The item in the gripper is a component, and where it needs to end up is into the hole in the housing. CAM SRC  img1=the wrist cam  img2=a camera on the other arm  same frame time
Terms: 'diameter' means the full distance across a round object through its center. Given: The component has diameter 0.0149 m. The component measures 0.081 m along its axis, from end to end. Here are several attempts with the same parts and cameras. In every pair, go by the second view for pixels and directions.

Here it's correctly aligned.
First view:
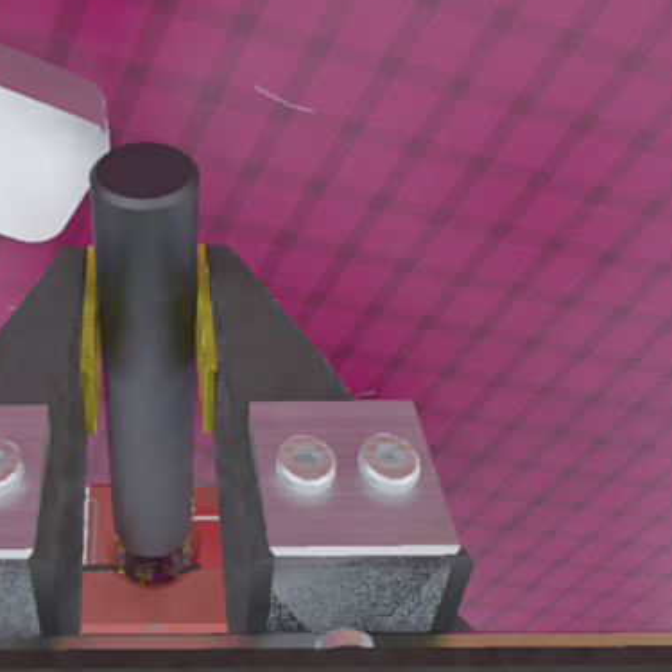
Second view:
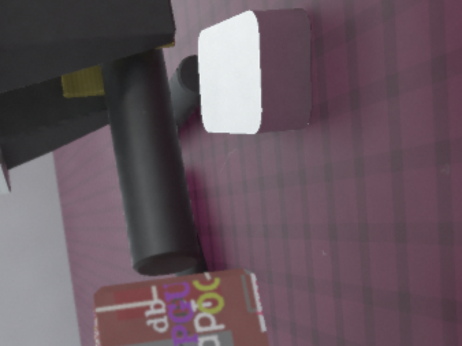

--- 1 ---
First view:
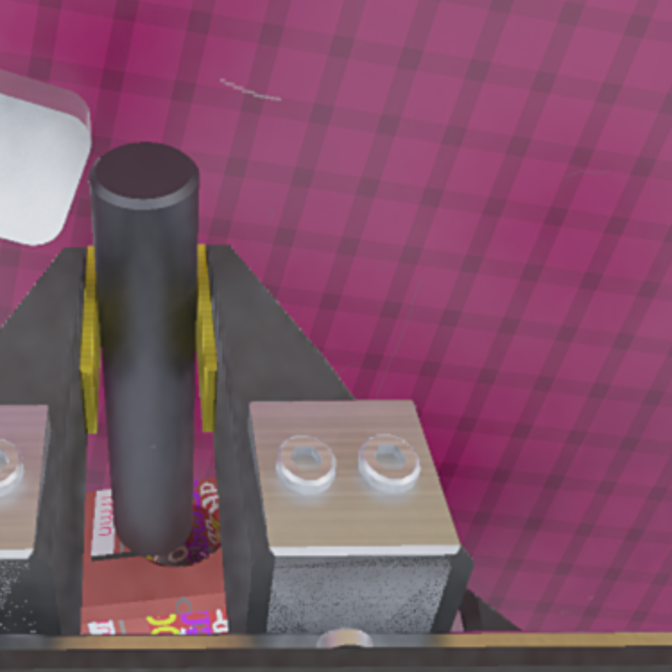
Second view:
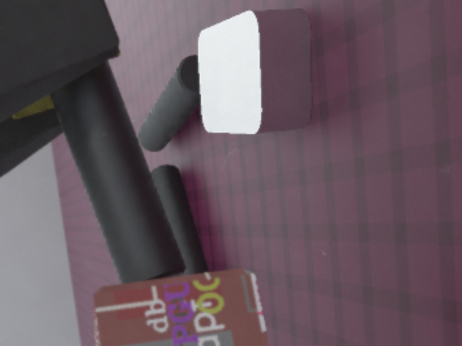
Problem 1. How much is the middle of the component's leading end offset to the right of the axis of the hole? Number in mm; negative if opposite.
-2.9
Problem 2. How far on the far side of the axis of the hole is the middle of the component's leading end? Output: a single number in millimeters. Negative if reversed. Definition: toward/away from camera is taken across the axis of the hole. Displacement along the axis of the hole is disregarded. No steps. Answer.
4.1
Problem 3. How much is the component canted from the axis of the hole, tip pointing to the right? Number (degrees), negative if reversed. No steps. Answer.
11.1
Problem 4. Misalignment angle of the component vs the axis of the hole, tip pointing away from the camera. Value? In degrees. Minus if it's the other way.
10.6
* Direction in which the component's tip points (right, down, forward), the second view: [0.35, 0.94, 0.00]
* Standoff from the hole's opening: 4.7 mm

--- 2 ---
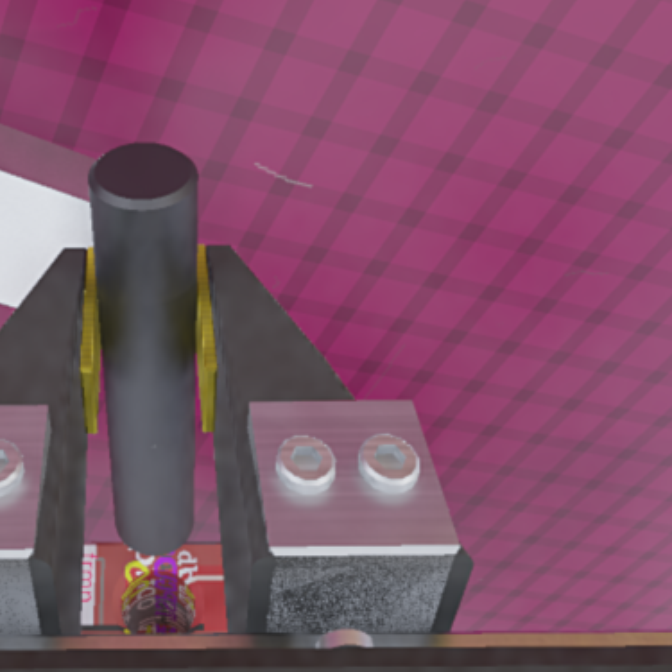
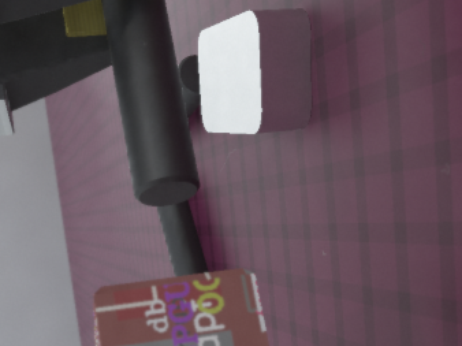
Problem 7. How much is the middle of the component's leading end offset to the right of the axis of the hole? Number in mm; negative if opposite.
2.8
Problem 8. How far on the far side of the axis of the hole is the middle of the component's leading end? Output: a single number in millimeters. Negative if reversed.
0.8
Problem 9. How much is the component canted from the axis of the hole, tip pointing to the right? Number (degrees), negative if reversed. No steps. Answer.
0.2
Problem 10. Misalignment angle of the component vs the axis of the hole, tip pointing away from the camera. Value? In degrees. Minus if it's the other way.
-0.3
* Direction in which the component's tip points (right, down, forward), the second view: [0.17, 0.97, -0.19]
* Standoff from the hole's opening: 23.3 mm

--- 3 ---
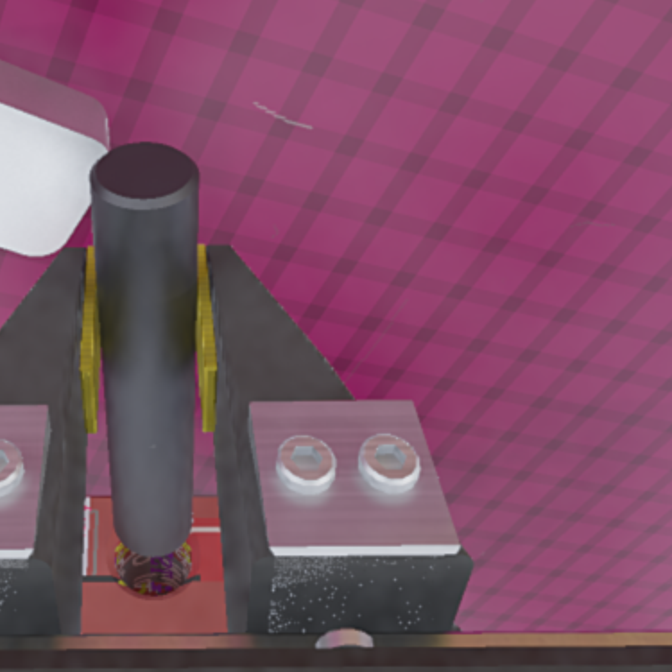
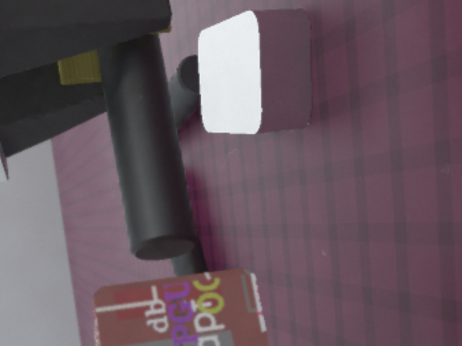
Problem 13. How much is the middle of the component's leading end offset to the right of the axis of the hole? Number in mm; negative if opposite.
0.1
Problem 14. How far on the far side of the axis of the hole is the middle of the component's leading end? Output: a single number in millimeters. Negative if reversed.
0.0
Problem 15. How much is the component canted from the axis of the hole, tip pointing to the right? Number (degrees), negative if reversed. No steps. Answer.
0.4
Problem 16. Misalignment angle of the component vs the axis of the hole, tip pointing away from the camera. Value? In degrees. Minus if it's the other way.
-0.1
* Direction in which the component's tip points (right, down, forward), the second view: [0.17, 0.97, -0.18]
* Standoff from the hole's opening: 10.5 mm
